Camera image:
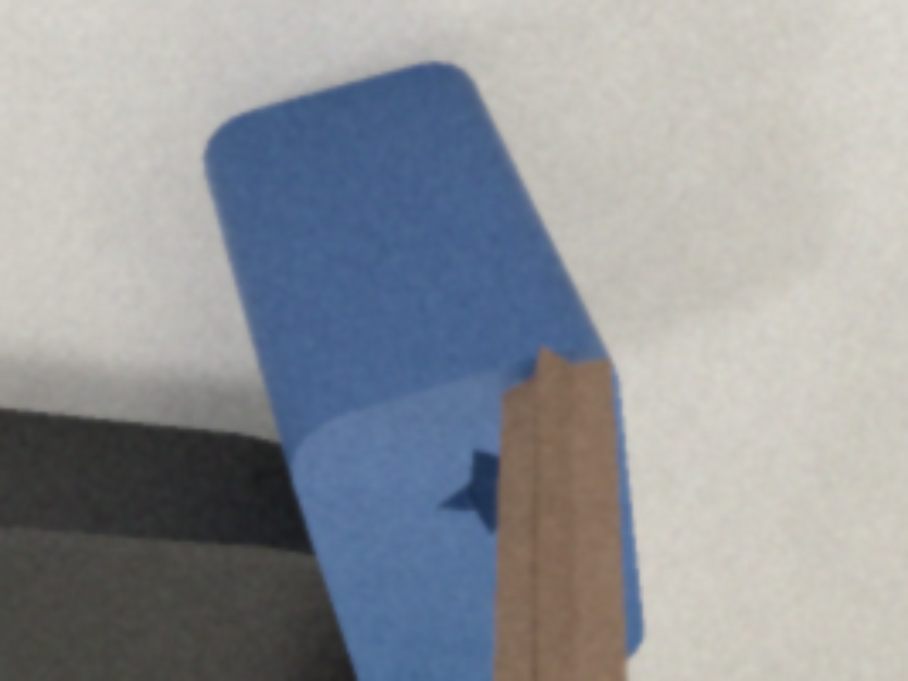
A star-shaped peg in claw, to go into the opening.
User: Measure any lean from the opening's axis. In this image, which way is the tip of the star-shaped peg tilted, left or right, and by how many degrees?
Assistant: Right, 16 degrees
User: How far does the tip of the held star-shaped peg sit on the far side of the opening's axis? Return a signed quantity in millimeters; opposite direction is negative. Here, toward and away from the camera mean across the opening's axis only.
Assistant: -13.0
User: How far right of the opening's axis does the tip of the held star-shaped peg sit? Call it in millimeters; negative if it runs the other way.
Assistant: 8.8
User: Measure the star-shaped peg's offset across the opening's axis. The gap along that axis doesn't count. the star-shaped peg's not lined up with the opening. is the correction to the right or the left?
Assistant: to the left
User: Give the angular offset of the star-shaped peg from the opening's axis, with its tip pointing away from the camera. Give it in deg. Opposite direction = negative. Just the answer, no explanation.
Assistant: 12
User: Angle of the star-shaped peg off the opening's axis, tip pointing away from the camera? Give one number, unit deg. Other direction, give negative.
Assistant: 12
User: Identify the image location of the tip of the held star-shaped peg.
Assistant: (563, 390)
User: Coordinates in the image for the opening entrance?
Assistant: (503, 486)
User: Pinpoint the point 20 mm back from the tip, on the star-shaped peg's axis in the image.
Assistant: (565, 545)
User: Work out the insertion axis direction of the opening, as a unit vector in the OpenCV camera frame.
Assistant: [-0.40, -0.63, 0.67]
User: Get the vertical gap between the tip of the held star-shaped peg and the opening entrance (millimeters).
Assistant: 3.0
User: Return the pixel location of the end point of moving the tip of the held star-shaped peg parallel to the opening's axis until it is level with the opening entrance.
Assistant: (553, 367)
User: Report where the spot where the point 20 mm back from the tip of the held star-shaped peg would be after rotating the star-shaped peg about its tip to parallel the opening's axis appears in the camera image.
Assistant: (642, 555)
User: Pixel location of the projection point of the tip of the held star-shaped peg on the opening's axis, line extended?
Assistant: (513, 510)
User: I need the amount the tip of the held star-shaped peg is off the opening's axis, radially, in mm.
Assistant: 15.6
